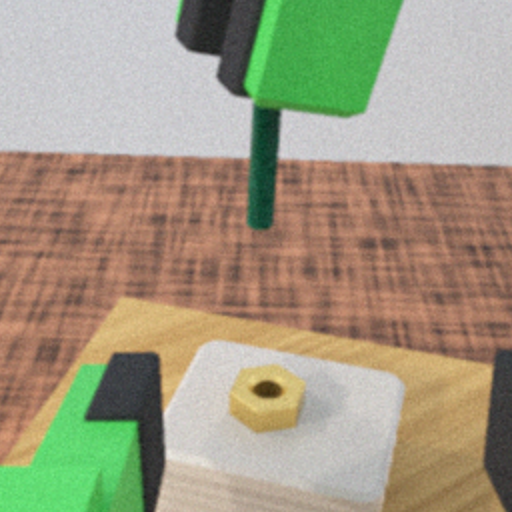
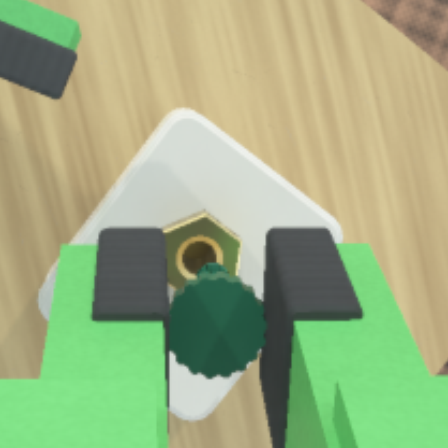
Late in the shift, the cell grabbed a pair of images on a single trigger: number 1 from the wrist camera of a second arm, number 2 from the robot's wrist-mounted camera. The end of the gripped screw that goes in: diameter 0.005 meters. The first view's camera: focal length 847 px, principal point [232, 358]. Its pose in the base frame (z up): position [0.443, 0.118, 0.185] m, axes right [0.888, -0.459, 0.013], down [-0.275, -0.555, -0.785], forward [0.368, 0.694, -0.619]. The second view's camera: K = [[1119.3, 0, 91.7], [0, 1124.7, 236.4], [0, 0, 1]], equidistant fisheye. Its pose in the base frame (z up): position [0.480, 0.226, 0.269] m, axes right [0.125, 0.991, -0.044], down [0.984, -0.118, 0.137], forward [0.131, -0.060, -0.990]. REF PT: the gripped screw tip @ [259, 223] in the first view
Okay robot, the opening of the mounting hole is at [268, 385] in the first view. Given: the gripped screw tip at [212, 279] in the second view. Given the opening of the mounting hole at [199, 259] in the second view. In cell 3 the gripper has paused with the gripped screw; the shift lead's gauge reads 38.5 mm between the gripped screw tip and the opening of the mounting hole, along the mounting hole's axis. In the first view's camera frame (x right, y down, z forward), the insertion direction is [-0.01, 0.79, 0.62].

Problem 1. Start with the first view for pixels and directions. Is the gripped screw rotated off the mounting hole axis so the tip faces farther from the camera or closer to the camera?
Farther
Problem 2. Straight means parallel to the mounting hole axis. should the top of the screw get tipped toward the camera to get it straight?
no
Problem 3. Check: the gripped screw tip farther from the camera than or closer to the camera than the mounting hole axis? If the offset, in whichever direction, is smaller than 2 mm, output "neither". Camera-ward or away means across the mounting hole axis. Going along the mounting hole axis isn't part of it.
neither
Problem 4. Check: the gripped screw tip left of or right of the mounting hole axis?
Left
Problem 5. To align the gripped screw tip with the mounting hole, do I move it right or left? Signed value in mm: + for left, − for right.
-2.9
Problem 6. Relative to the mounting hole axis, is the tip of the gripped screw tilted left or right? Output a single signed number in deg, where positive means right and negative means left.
-1
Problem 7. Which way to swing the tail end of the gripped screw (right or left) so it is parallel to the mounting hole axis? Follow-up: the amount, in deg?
Left, 1°
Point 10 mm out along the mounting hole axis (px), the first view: [270, 347]
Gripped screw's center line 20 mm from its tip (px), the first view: [266, 117]
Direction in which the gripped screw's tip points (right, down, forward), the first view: [-0.03, 0.75, 0.66]
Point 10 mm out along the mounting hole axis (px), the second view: [202, 268]
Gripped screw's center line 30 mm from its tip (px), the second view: [215, 323]
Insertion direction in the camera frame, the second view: [0.04, -0.14, 0.99]
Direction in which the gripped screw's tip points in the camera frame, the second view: [0.10, -0.14, 0.99]
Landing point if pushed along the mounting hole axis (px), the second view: [199, 241]
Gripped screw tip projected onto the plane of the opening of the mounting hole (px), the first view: [253, 389]
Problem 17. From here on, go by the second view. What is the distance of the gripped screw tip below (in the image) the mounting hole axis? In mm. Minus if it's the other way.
-3.3
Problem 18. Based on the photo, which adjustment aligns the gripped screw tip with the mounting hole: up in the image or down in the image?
Down
